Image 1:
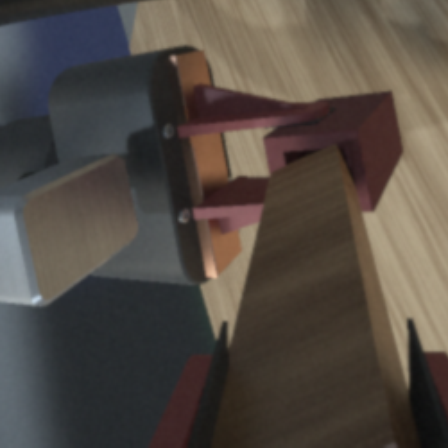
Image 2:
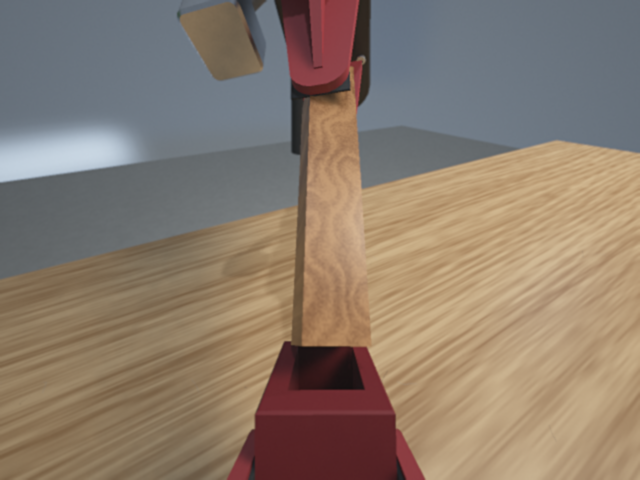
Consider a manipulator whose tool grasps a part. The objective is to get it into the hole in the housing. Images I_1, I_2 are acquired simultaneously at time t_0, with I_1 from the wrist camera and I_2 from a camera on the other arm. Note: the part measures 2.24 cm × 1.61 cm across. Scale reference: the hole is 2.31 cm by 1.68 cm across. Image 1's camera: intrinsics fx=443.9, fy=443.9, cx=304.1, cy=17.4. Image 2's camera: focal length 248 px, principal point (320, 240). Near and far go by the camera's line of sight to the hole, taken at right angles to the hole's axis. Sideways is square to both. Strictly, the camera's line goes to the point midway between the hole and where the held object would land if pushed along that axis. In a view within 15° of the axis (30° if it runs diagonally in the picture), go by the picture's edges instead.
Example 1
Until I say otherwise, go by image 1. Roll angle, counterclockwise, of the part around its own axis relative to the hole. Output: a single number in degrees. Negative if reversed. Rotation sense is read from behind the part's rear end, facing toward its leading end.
13
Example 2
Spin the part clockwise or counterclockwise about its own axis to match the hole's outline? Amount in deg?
Clockwise, 13°
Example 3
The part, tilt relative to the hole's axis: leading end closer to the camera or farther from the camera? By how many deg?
Farther, 16°
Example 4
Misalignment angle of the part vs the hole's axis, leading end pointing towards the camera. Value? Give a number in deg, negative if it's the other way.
-16
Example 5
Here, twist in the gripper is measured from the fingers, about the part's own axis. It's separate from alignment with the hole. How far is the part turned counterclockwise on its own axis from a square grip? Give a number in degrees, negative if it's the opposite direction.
22
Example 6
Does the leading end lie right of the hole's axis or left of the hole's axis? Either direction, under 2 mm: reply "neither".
neither
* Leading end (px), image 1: (313, 181)
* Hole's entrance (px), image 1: (319, 174)
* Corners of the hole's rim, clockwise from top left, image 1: (282, 151), (347, 147), (357, 199), (292, 200)
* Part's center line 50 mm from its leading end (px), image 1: (315, 274)
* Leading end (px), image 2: (326, 345)
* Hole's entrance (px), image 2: (325, 364)
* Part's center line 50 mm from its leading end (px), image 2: (325, 186)
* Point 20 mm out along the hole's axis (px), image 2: (324, 287)
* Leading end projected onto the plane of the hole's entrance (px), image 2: (326, 364)
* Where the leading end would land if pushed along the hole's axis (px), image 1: (319, 175)
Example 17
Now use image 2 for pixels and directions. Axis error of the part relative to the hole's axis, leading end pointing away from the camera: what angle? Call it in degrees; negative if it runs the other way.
-22
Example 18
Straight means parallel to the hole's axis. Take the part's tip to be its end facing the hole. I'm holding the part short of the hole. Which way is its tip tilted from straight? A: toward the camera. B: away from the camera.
A
